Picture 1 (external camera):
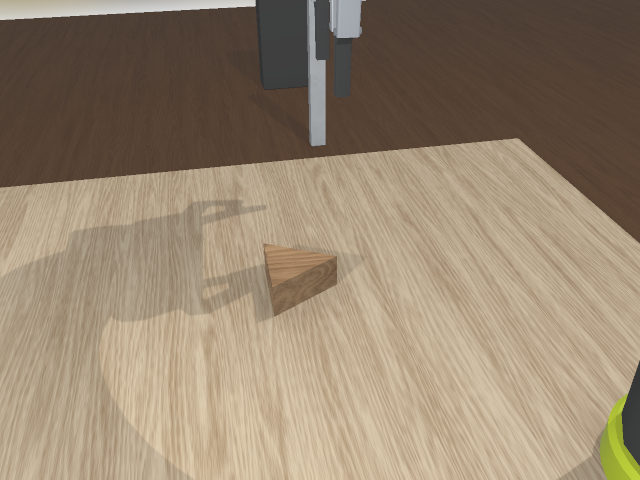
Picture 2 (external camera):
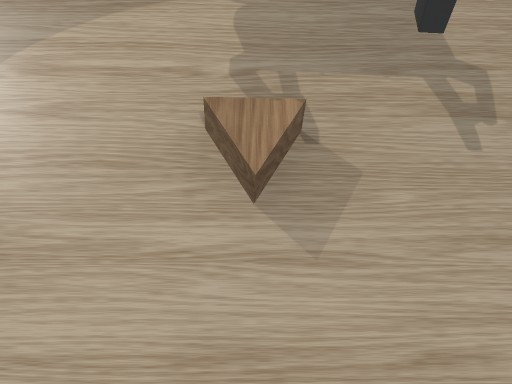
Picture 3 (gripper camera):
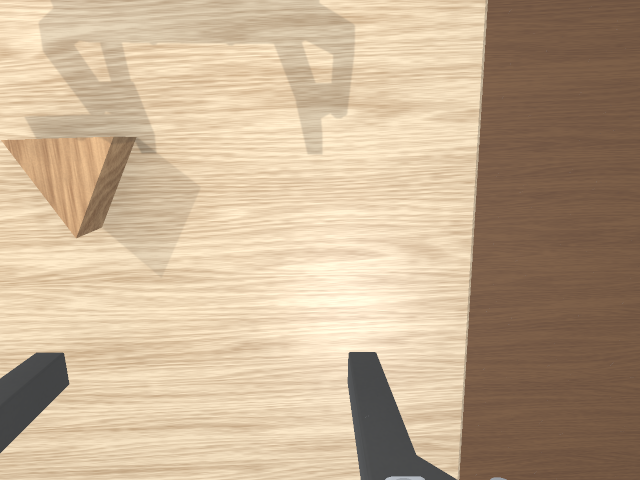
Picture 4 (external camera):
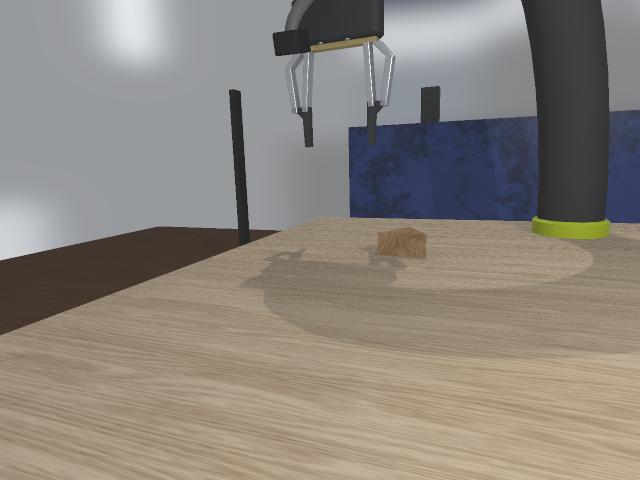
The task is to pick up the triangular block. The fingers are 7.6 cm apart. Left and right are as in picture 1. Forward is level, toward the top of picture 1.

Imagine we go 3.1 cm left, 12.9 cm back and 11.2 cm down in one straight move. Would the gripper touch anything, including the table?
Yes.
